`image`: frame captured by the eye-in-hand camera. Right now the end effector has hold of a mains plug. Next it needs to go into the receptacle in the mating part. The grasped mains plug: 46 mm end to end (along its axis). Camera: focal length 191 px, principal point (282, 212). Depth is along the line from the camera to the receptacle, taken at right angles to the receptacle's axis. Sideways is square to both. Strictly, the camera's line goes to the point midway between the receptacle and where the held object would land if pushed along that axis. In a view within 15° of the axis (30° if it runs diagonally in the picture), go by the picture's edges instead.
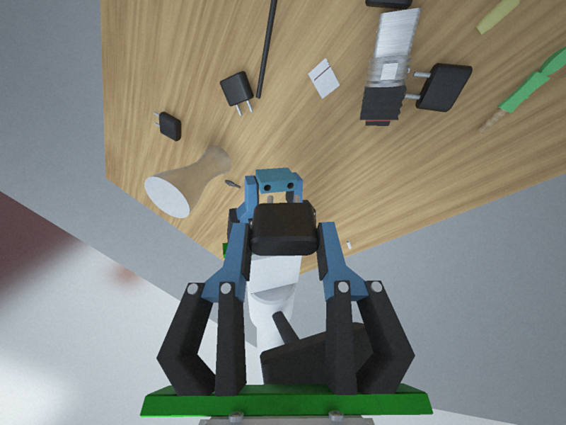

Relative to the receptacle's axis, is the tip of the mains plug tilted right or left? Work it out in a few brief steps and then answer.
Tip at (283, 196)
30 mm back along its center line: (283, 227)
If it were straight, that would be at (297, 222)
The difference has a component of 14.3 px left
At about 1.63 px/mm, that's 14.3 / 1.63 = 8.8 mm
Its rear end leans asin(8.8 / 30) = 17° that way, so its tip points right
Answer: right

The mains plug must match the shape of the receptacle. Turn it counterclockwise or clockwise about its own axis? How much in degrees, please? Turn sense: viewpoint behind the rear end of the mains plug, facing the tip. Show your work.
Across its tip, its midline runs from (267, 197) to (299, 196)
Matched to the receptacle, that would run from (267, 195) to (299, 197)
So it's rolled about 5° counterclockwise
Answer: 5° clockwise

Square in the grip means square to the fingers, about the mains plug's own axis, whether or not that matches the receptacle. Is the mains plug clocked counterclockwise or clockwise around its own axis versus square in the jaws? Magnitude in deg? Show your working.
Across its tip, its midline runs from (267, 197) to (299, 196)
Square in the fingers, that would run from (267, 197) to (299, 196)
So it's rolled about 0°
Answer: 0°

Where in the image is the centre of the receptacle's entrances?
(279, 186)

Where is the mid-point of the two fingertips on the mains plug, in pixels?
(283, 229)

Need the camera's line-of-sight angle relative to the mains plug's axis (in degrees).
39

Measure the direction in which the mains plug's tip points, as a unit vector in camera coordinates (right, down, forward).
[0.00, -0.68, 0.73]

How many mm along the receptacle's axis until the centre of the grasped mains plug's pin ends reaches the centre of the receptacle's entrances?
14.9 mm

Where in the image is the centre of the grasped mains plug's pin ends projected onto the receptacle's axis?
(284, 196)

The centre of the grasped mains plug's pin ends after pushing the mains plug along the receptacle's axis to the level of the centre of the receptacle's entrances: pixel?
(278, 186)
